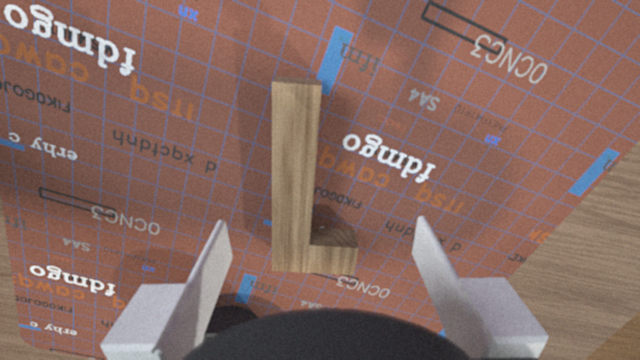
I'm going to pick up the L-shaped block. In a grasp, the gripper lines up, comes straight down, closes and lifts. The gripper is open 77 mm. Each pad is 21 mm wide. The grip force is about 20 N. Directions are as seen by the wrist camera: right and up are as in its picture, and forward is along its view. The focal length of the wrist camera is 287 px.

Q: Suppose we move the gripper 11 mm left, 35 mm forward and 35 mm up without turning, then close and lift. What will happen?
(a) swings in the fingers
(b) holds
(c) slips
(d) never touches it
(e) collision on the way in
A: b

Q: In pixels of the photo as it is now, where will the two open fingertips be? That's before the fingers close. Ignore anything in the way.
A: (229, 161) and (372, 158)

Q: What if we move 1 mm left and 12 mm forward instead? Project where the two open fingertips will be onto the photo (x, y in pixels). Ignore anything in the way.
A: (235, 233) and (403, 230)

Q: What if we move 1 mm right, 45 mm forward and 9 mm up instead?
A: (256, 206) and (390, 204)

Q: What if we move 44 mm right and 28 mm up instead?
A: (334, 171) and (519, 167)

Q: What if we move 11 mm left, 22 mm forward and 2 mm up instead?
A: (221, 226) and (377, 223)

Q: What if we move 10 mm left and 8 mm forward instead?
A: (213, 235) and (385, 231)

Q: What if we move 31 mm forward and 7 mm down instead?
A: (248, 241) and (394, 238)

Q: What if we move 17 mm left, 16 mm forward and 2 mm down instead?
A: (204, 236) and (367, 233)

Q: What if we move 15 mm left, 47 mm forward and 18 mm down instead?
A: (230, 253) and (362, 251)
